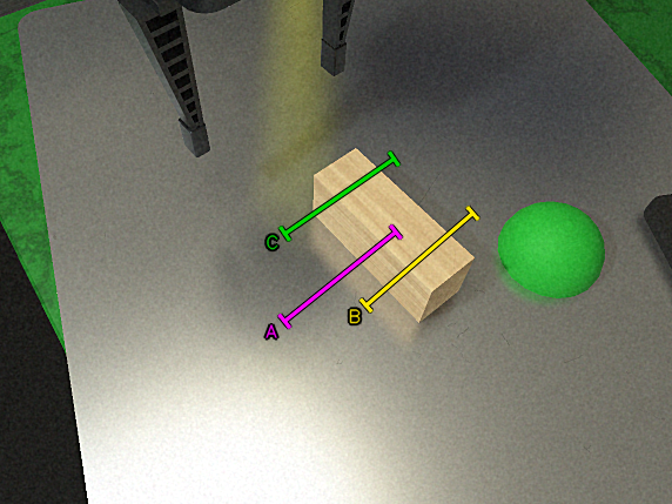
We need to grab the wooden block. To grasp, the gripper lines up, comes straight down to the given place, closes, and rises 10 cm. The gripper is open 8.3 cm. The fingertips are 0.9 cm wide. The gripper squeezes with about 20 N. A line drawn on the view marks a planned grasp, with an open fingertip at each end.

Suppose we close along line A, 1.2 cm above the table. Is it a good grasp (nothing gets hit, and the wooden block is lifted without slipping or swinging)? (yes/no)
no
